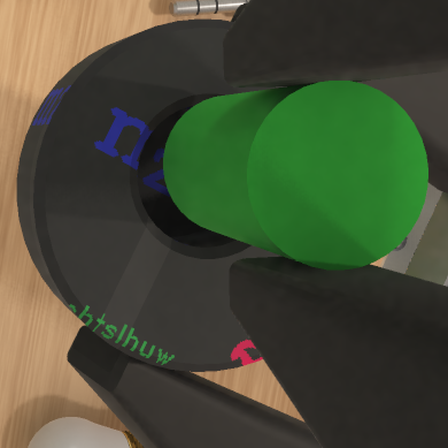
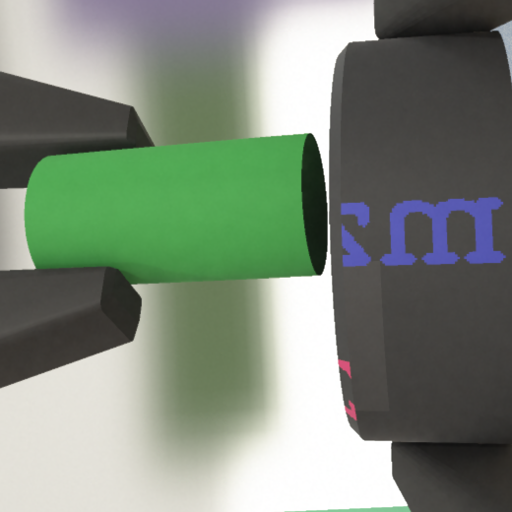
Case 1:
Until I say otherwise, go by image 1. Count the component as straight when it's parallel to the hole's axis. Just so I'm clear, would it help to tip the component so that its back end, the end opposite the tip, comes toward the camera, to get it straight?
No

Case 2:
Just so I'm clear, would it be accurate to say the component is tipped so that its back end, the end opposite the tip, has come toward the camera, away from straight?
Yes

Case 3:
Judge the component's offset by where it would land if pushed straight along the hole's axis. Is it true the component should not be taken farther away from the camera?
Yes

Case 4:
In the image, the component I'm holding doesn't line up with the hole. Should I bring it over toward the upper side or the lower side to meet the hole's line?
lower
